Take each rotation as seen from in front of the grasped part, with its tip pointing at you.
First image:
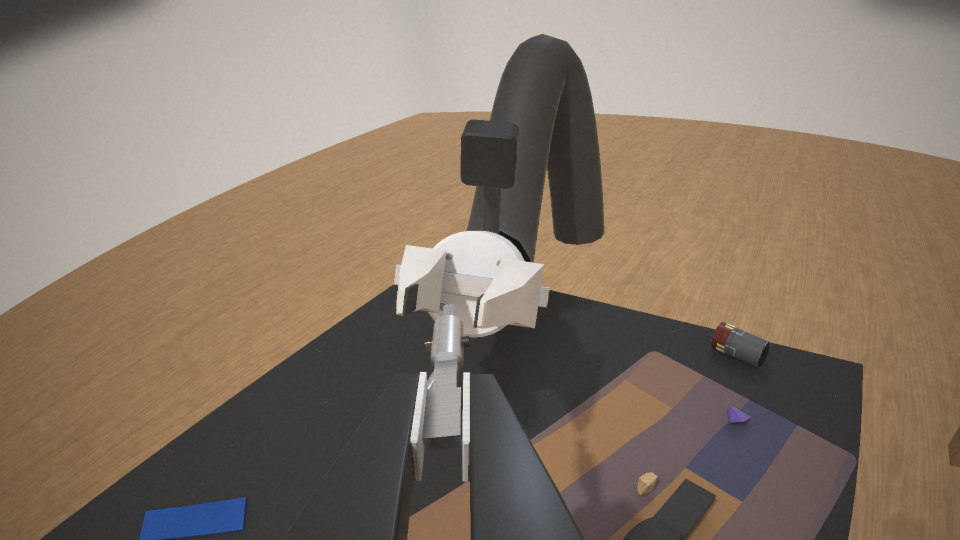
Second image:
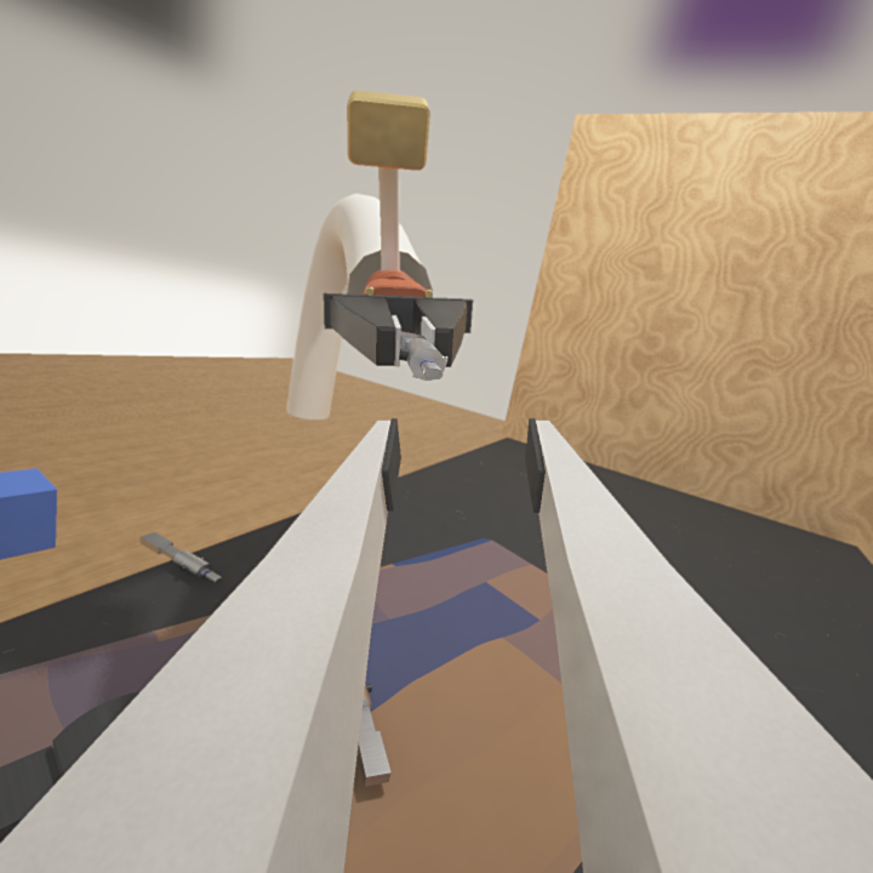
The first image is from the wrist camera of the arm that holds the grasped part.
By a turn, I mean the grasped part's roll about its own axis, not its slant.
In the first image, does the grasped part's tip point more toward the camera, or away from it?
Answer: away
